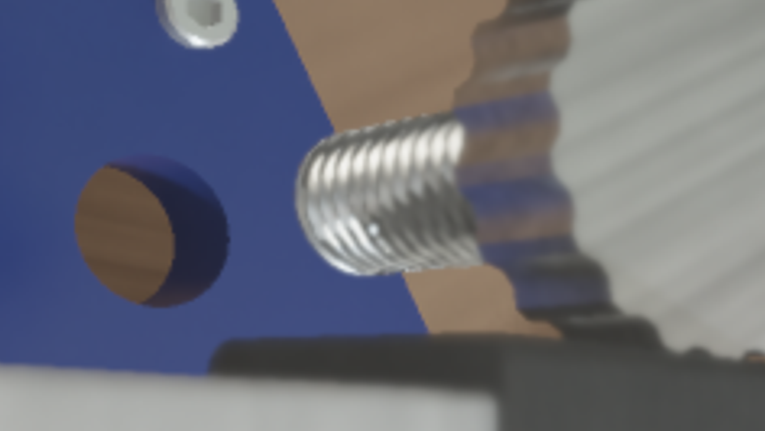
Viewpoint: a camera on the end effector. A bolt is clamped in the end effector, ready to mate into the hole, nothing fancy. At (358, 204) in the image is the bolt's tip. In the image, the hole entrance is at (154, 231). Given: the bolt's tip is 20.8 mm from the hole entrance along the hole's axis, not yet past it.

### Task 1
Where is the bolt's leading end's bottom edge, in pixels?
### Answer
(374, 274)
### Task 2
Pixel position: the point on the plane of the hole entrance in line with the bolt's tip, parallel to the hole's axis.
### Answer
(157, 232)
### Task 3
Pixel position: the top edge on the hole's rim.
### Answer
(135, 154)
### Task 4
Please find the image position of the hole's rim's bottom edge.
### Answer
(173, 306)
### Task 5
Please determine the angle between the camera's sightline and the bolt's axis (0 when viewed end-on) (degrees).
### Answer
34
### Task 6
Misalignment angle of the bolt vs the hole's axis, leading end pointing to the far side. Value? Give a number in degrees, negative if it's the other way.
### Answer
0
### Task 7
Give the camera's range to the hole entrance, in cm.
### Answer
11.8 cm
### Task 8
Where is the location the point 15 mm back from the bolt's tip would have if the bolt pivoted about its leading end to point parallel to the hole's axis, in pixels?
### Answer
(538, 179)
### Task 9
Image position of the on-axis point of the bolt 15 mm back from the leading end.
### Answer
(538, 177)
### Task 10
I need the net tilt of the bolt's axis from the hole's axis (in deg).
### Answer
0
